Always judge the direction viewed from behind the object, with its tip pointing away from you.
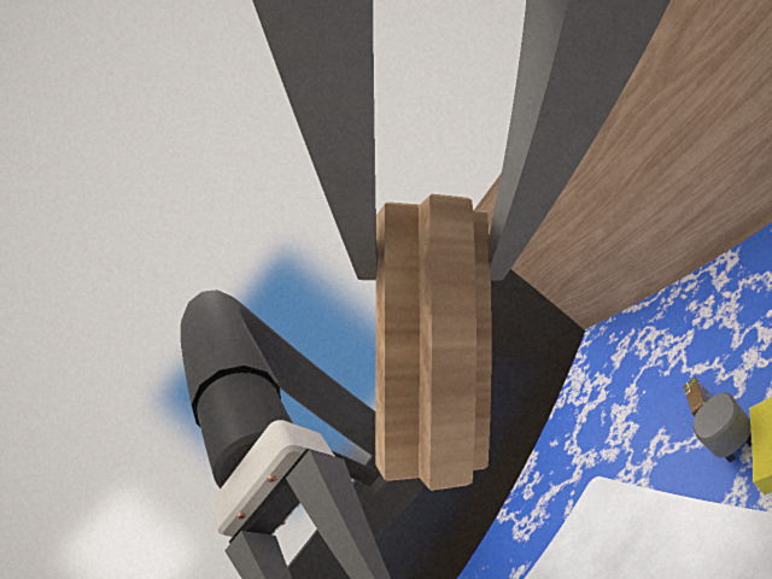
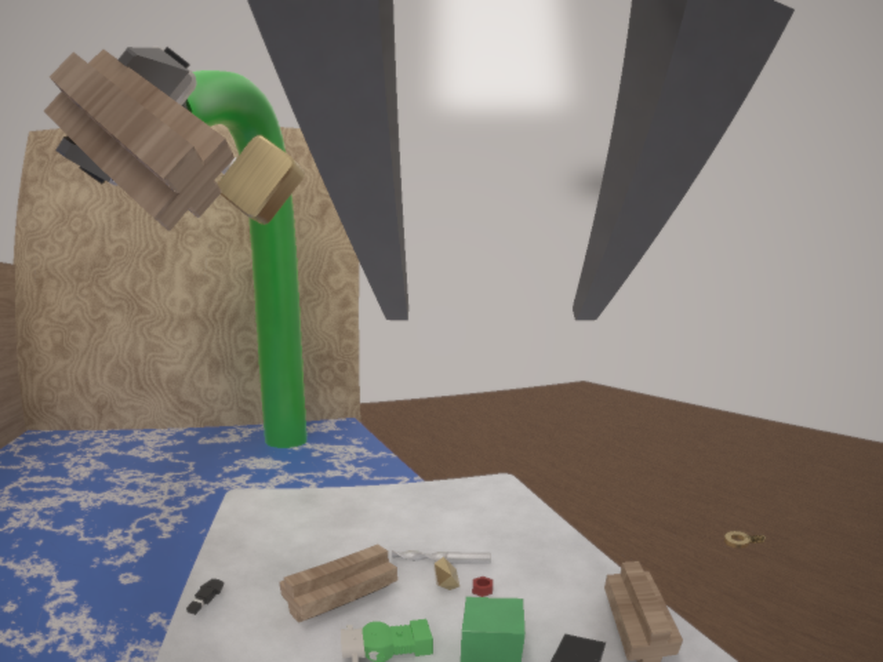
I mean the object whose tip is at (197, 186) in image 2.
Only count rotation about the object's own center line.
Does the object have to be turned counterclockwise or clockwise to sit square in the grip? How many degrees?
clockwise, 13 degrees

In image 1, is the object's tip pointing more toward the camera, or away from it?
away

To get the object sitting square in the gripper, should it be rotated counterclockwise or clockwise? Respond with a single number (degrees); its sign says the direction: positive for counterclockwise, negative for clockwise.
-13
